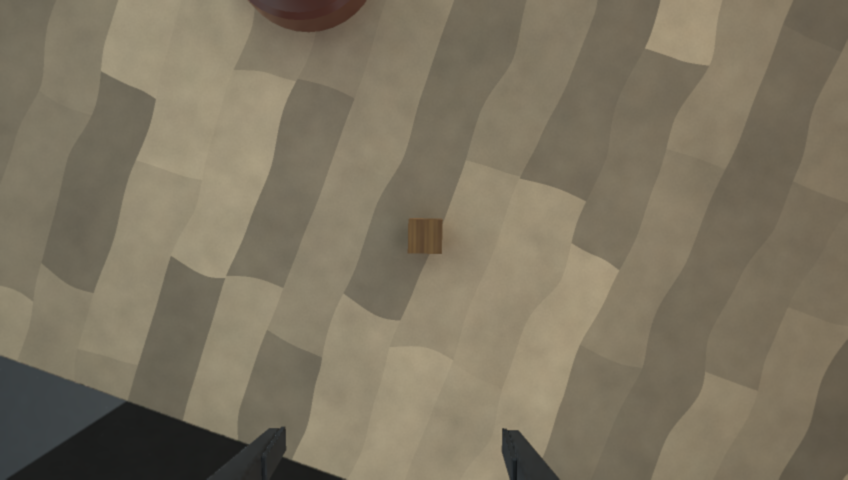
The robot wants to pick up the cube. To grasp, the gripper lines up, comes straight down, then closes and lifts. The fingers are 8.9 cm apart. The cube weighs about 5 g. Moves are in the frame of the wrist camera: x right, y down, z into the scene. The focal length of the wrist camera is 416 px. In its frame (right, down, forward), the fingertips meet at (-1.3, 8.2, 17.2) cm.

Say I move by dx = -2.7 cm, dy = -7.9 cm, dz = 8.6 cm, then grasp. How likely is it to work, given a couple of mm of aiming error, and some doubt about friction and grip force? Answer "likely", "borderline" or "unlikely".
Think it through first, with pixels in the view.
Open fingertips: (288, 244) and (431, 244)
Their height above the table: 1.0 cm
Way in: a finger hits the cube at (434, 238).
Answer: unlikely

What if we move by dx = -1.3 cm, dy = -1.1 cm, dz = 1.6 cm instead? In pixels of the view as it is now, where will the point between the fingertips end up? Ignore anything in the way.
(367, 396)

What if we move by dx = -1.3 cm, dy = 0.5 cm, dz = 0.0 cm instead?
(363, 450)

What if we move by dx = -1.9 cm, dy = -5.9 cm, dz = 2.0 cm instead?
(355, 290)
